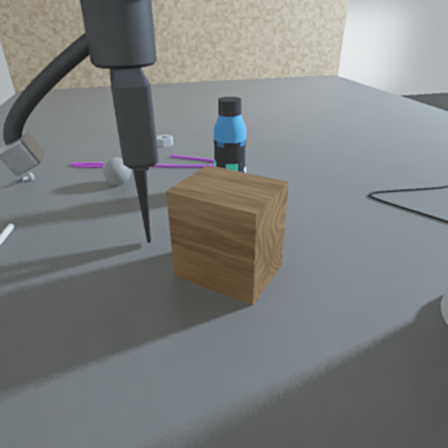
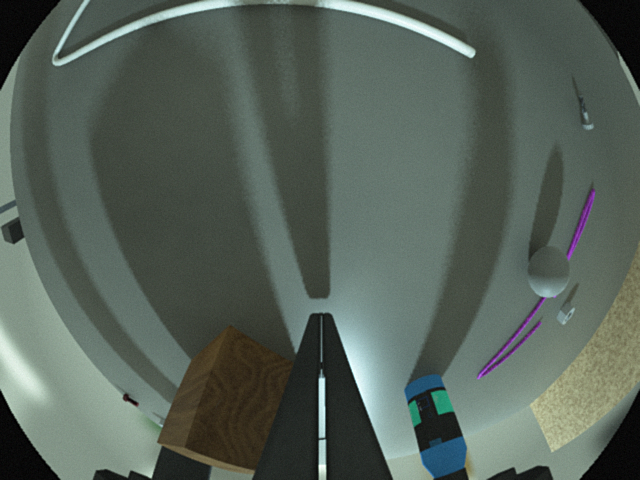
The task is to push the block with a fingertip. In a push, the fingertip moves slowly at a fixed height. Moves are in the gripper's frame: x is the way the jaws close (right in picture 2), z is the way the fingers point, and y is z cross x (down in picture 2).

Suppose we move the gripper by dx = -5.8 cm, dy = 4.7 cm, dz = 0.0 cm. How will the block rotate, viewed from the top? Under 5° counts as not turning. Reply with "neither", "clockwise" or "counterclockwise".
counterclockwise
